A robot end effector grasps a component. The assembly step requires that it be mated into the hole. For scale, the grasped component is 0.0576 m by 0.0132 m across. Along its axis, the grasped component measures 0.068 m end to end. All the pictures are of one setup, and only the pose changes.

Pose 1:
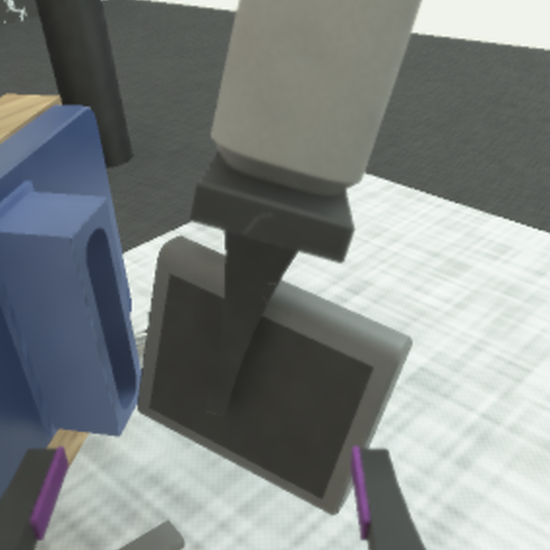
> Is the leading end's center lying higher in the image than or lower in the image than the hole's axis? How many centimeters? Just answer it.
Higher, 0.03 cm

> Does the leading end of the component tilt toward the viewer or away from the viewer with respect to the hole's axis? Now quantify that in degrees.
Away, 8°

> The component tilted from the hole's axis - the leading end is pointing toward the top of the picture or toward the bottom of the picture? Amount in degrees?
Up, 18°

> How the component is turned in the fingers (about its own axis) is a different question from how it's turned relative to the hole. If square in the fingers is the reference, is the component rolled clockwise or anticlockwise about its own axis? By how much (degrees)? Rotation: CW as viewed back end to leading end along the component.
Anticlockwise, 4°

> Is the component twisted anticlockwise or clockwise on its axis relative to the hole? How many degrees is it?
Clockwise, 10°
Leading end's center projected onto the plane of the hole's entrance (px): [118, 325]
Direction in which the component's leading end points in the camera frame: [-0.87, -0.43, 0.25]

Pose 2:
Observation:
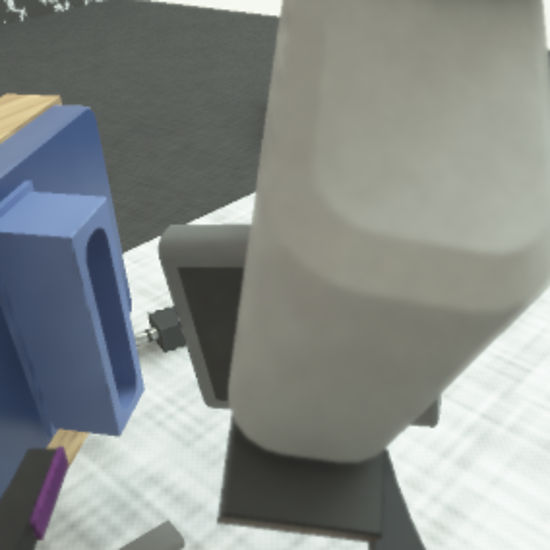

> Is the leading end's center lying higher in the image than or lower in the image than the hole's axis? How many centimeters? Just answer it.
Higher, 0.28 cm

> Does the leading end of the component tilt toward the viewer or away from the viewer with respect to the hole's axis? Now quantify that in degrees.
Away, 9°

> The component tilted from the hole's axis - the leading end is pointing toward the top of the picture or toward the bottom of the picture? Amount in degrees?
Down, 3°

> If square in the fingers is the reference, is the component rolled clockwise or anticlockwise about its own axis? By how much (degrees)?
Clockwise, 25°

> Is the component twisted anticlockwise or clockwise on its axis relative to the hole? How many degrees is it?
Anticlockwise, 1°
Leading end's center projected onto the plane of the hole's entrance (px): [115, 316]
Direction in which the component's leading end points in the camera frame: [-0.94, -0.08, 0.32]

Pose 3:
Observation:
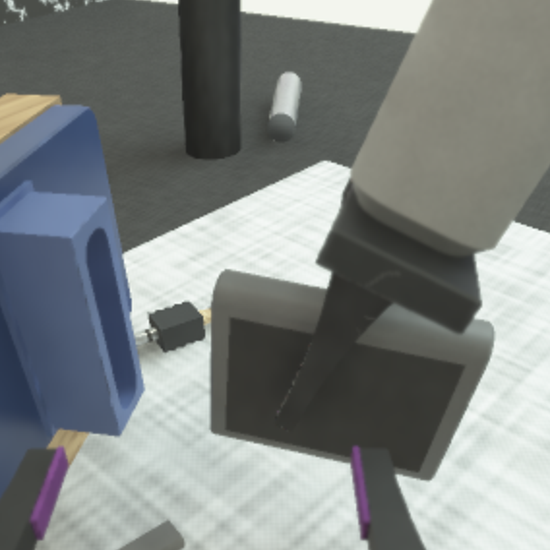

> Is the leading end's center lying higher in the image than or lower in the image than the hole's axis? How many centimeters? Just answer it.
Lower, 0.60 cm

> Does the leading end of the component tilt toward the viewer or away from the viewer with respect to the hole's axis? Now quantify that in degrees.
Toward, 4°

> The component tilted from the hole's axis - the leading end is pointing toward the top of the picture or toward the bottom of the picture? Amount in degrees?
Up, 6°

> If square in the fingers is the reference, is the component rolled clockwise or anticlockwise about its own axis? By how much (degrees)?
Anticlockwise, 15°

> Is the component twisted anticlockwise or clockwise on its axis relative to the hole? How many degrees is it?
Anticlockwise, 6°
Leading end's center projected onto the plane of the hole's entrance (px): [112, 347]
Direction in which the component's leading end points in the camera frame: [-0.97, -0.21, 0.08]

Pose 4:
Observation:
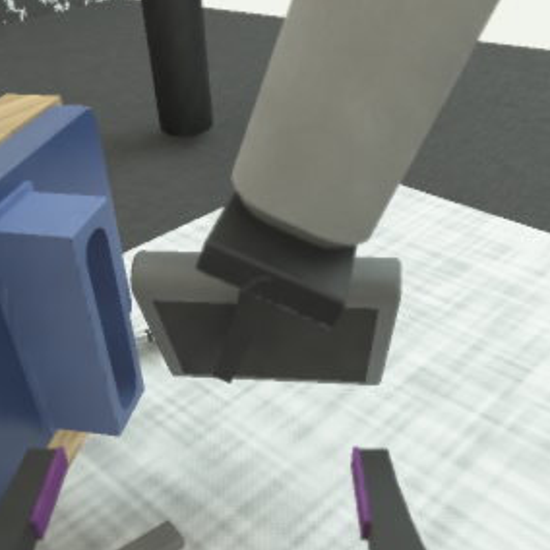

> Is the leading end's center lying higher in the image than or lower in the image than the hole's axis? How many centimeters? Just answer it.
Higher, 0.28 cm

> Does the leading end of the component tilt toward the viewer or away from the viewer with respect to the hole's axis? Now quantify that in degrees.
Toward, 5°

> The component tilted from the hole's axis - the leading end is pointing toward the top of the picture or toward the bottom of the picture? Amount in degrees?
Down, 3°

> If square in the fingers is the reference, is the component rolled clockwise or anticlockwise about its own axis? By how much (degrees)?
Anticlockwise, 25°

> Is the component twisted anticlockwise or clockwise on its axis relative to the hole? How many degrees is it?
Anticlockwise, 25°
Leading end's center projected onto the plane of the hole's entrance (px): [125, 317]
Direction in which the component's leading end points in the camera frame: [-1.00, -0.05, 0.08]

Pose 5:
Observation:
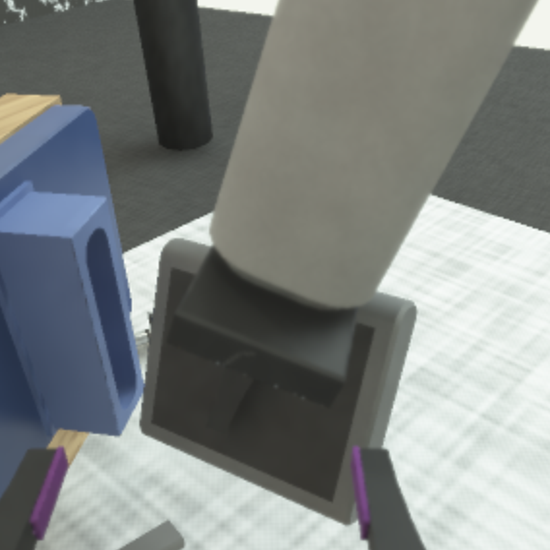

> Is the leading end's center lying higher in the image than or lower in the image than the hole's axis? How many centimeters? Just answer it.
Lower, 0.25 cm

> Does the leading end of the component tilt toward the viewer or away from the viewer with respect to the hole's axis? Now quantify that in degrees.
Away, 18°

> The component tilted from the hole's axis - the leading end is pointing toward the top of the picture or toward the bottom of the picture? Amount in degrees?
Up, 11°

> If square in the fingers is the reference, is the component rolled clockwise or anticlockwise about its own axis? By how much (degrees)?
Clockwise, 25°

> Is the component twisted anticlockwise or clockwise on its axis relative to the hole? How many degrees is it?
Clockwise, 25°
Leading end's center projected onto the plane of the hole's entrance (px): [114, 335]
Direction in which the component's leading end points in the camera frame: [-0.85, -0.32, 0.43]

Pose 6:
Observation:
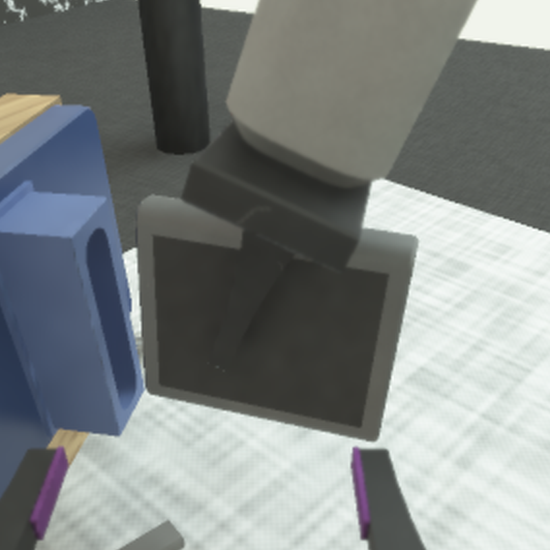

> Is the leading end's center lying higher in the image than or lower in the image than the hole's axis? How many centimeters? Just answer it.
Higher, 0.77 cm

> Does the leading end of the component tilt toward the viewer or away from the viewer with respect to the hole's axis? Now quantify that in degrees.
Away, 2°

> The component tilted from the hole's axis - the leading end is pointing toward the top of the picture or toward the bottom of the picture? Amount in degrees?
Up, 5°

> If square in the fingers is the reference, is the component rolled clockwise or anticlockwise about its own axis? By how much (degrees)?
Clockwise, 3°

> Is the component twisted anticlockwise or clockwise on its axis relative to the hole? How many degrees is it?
Clockwise, 7°
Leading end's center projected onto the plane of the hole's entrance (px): [108, 297]
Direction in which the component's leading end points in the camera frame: [-0.96, -0.20, 0.18]

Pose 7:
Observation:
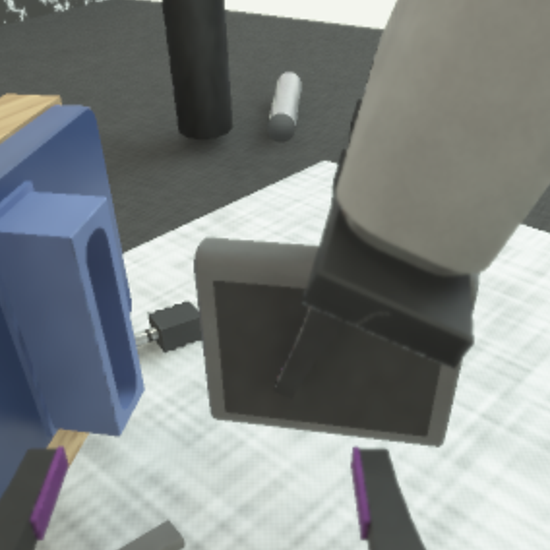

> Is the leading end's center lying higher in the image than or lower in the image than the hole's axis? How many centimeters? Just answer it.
0.00 cm

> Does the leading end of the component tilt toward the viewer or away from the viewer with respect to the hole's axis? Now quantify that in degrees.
0°

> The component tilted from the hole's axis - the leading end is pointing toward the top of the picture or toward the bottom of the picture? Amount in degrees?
0°

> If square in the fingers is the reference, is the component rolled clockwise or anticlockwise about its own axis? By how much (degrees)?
0°

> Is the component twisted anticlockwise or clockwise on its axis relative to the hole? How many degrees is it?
0°
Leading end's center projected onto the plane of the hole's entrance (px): [114, 326]
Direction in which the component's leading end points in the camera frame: [-0.98, -0.11, 0.16]

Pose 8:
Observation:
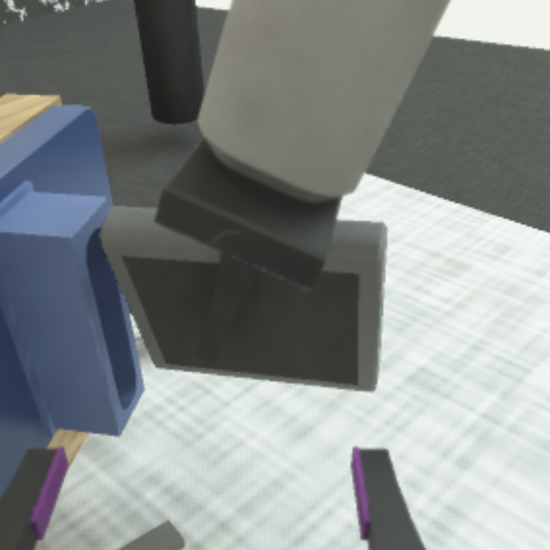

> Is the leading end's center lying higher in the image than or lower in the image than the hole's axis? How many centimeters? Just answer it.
Higher, 0.90 cm

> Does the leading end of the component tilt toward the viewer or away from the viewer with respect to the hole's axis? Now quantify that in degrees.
Away, 2°

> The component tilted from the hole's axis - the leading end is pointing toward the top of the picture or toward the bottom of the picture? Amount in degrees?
0°

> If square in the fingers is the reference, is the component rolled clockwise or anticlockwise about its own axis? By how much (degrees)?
Anticlockwise, 15°

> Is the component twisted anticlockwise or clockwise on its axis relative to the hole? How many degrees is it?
Anticlockwise, 15°
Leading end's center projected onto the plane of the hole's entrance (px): [114, 293]
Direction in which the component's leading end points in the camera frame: [-0.97, -0.11, 0.20]
